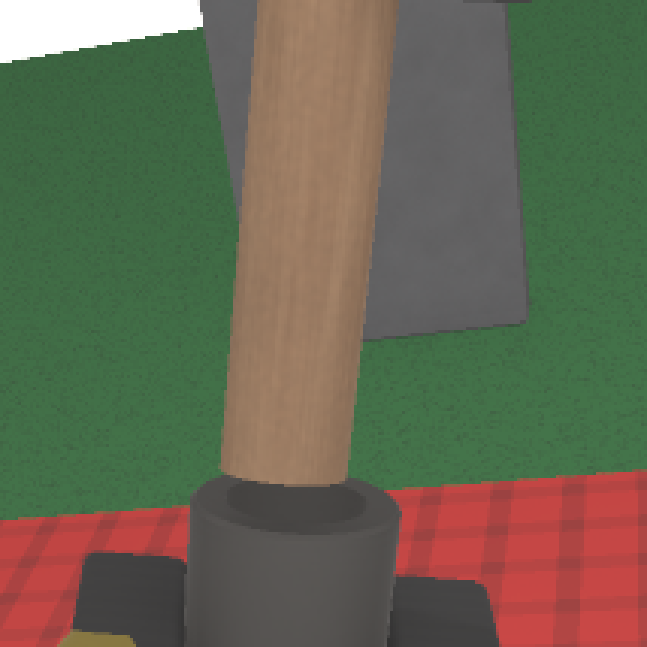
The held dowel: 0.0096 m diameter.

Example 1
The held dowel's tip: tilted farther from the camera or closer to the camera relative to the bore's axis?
closer
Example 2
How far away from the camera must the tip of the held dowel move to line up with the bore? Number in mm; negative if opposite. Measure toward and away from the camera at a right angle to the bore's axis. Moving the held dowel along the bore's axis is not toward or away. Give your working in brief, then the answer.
Tip at (282, 472), bore at (296, 499)
Gap along the axis ≈ 4.3 mm
Pushed straight in, it lands at (278, 526)
Its miss has a component of 28.1 px closer to the camera
Scale that way ≈ 4.22 px/mm
Offset = 28.1 / 4.22 = 6.7 mm
So: 6.7
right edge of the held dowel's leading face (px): (346, 477)
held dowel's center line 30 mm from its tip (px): (324, 38)
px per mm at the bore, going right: 12.4
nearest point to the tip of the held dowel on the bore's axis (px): (300, 447)
